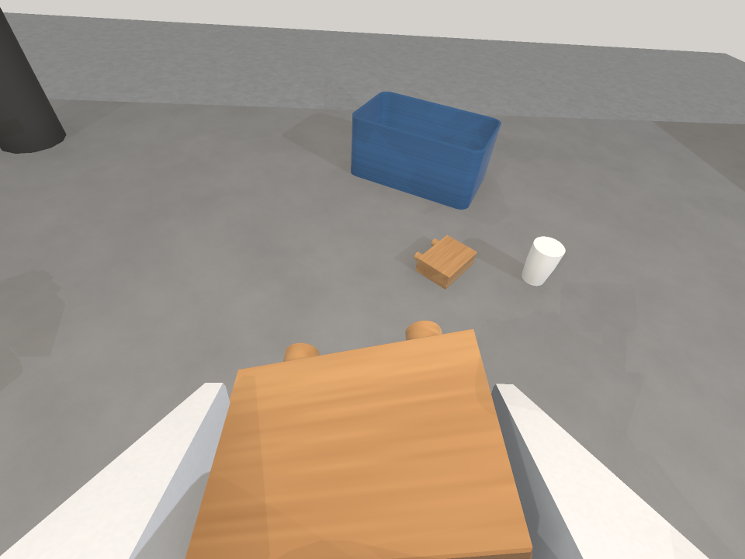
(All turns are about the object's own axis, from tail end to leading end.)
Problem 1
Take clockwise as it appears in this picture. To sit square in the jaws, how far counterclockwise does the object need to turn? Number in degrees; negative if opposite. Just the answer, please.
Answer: -16

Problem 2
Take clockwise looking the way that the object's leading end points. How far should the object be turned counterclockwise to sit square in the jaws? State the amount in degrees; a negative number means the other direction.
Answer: -16

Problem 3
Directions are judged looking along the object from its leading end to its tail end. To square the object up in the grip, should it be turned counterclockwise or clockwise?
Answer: Counterclockwise

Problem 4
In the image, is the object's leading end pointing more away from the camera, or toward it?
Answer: Away
